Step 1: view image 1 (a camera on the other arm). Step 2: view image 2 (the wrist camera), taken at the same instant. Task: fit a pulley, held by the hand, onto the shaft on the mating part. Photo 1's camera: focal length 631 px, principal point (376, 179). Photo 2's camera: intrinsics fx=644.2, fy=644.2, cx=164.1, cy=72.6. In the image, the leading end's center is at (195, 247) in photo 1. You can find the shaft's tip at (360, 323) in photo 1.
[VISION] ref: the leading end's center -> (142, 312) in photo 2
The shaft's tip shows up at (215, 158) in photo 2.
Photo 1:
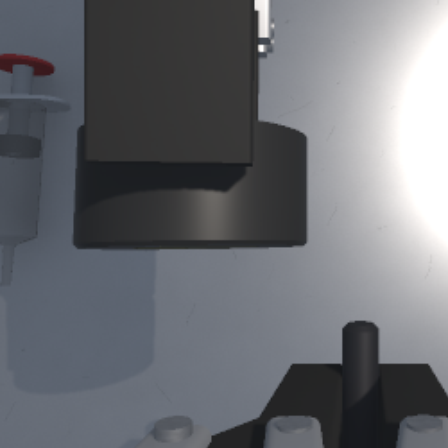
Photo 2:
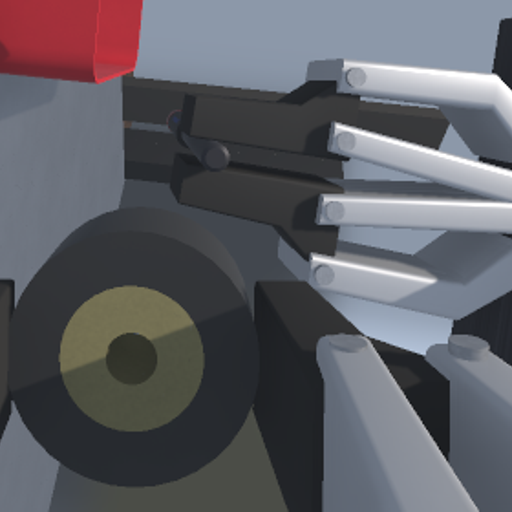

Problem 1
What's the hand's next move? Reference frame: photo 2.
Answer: Tilt the pulley's tail end 5° right, pivoting on its leading end. Move the pulley 16.2 mm right and 29.1 mm up in the image. Then slide it straight on.
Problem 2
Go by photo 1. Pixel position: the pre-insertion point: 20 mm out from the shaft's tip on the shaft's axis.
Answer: (361, 207)
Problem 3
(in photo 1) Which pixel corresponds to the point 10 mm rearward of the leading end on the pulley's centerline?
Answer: (196, 195)
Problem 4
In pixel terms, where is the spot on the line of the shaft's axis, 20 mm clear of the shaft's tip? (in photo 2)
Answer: (228, 170)
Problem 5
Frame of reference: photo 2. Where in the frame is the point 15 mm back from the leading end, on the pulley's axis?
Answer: (134, 343)
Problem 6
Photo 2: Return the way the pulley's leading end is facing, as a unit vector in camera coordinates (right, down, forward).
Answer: [0.05, 0.01, 1.00]
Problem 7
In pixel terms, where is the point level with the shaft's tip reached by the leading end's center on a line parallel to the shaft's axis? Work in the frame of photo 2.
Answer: (141, 292)
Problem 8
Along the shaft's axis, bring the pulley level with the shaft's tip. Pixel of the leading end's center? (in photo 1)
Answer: (194, 312)
